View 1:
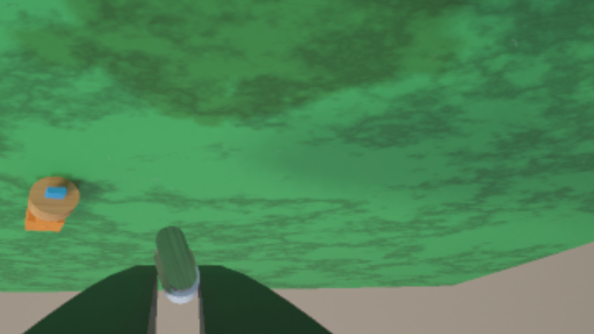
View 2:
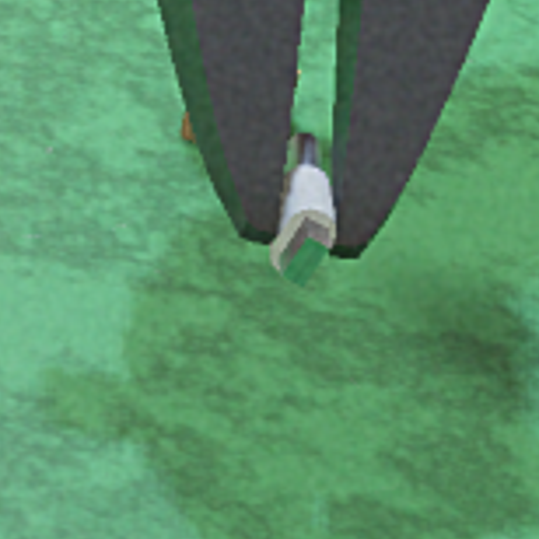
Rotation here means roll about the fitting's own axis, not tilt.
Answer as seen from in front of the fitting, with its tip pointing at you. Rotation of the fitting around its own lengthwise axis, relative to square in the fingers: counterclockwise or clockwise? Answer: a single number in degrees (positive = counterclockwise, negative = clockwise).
-18

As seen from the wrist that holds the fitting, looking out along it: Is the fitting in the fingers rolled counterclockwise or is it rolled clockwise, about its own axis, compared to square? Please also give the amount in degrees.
Counterclockwise, 18 degrees

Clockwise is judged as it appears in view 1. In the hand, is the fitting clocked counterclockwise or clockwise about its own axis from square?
Counterclockwise
